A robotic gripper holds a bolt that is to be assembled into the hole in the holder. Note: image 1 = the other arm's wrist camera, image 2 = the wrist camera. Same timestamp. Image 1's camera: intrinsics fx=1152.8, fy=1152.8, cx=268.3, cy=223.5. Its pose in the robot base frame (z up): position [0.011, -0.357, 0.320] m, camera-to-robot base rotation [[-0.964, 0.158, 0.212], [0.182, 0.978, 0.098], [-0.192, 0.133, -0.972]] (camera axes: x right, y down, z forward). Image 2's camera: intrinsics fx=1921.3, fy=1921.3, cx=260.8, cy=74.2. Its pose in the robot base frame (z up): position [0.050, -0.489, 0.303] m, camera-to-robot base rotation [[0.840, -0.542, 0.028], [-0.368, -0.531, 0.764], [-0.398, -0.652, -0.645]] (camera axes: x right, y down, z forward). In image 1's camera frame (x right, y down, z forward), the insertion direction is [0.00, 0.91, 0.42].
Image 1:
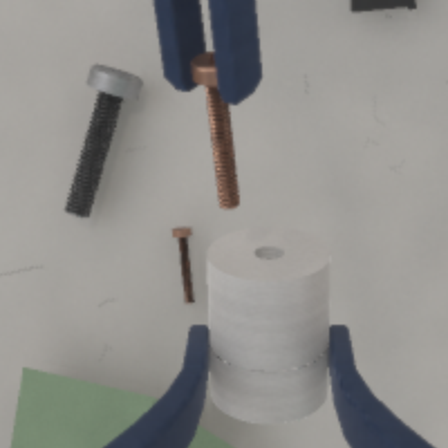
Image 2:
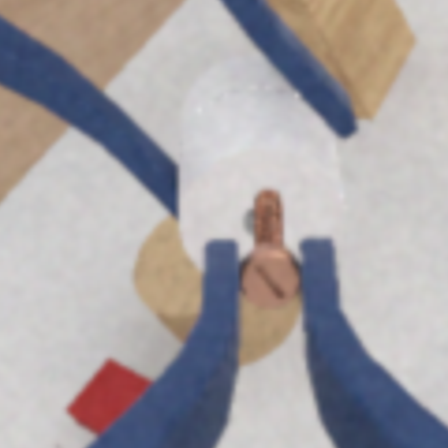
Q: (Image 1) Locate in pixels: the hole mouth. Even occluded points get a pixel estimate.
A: (269, 252)

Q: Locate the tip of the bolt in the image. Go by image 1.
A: (229, 204)

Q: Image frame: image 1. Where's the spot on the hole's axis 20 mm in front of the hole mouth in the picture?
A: (269, 123)

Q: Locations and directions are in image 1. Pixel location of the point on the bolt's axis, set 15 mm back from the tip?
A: (218, 107)

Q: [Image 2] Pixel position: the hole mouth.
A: (262, 222)

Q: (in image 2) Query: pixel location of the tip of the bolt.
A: (268, 200)

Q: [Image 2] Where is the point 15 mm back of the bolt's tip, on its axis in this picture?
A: (269, 254)

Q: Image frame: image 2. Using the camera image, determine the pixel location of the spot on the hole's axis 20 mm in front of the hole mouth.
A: (269, 322)

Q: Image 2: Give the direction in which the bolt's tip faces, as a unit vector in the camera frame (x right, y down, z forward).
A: [-0.01, -0.28, 0.96]

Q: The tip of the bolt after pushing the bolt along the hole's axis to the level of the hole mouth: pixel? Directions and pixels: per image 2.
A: (264, 151)

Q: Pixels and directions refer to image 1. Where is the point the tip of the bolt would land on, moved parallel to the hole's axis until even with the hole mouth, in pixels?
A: (230, 274)

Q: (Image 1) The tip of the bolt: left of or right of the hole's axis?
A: Left

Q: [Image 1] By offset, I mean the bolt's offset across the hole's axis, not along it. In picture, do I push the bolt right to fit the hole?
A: Yes

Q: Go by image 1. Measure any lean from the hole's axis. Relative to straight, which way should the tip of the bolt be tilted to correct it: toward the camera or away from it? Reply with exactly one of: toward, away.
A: toward

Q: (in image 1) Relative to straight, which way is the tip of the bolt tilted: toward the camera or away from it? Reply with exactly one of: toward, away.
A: away

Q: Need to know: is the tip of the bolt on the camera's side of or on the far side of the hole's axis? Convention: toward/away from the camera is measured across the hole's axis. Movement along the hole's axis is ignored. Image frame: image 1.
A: Camera's side

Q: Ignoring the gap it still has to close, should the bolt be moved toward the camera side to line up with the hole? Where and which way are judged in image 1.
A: No

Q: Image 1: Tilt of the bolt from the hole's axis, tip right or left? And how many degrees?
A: 4.7° right

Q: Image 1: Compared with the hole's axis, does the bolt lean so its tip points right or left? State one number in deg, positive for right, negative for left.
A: 4.7
